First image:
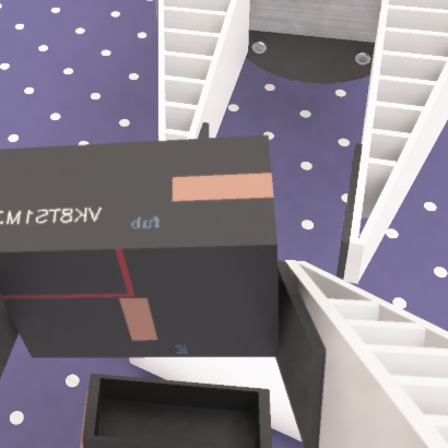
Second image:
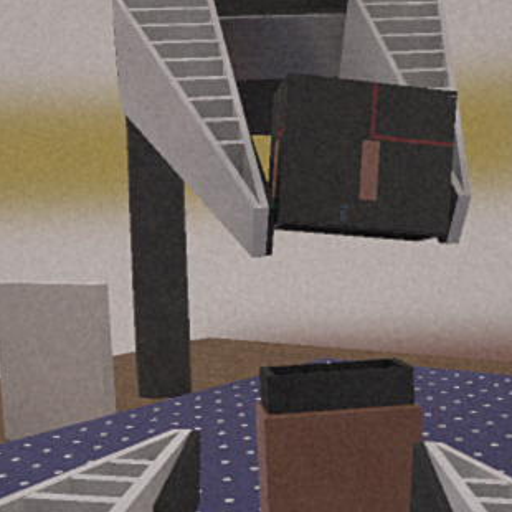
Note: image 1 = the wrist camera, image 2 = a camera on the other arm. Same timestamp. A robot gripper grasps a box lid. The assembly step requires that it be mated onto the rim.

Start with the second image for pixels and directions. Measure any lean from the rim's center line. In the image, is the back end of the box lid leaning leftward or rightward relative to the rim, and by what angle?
Rightward, 6°
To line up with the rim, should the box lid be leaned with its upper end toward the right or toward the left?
Its upper end should be leaned toward the left.
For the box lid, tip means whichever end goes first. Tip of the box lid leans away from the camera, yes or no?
No
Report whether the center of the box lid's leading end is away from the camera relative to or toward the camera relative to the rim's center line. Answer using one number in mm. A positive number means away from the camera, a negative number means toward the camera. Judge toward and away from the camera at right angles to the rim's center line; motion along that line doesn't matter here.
-0.9
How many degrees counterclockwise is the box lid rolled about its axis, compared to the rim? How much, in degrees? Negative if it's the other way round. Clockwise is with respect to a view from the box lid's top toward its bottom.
2
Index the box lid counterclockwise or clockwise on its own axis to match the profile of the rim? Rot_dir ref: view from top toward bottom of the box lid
Clockwise
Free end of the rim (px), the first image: (177, 413)
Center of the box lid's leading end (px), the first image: (153, 307)
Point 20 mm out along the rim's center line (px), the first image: (181, 358)
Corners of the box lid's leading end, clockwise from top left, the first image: (44, 264), (271, 258), (278, 358), (32, 358)
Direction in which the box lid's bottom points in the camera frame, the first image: [0.19, 0.64, 0.74]
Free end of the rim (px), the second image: (334, 366)
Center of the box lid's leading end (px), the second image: (353, 232)
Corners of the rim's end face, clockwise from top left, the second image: (259, 366), (395, 357), (413, 366), (266, 376)
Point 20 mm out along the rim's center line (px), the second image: (331, 282)
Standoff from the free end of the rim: 31.3 mm
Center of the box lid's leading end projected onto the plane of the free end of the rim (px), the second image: (357, 367)
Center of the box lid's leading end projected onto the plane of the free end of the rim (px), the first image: (151, 400)
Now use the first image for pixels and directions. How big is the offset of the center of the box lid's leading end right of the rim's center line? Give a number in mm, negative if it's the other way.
-5.0
